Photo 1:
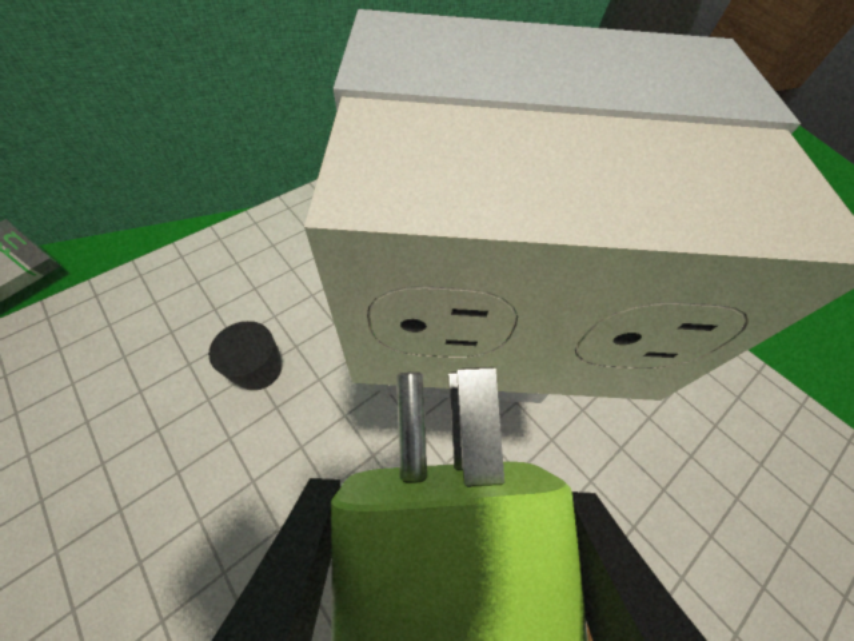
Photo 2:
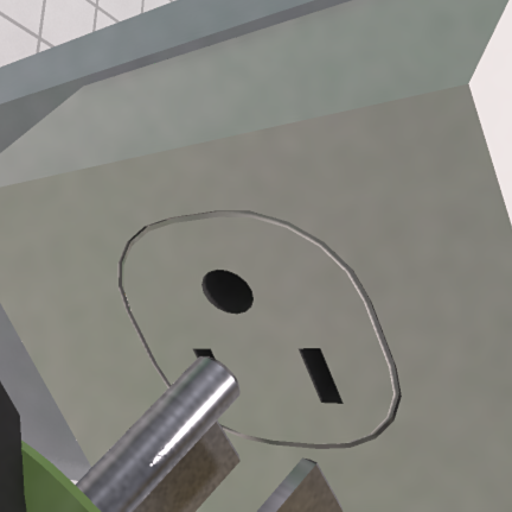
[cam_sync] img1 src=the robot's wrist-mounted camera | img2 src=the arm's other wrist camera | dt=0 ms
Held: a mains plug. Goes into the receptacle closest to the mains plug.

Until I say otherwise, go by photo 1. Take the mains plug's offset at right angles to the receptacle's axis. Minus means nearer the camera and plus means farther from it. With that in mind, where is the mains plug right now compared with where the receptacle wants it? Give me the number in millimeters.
-5.3 mm

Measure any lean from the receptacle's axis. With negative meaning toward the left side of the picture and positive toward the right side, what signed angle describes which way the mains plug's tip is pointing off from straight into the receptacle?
-5°

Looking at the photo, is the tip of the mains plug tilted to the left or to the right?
To the left.

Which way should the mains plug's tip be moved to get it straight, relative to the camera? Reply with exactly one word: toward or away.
away

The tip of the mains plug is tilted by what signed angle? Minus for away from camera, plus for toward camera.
+21°

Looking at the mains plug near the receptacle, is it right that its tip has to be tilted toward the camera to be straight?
No
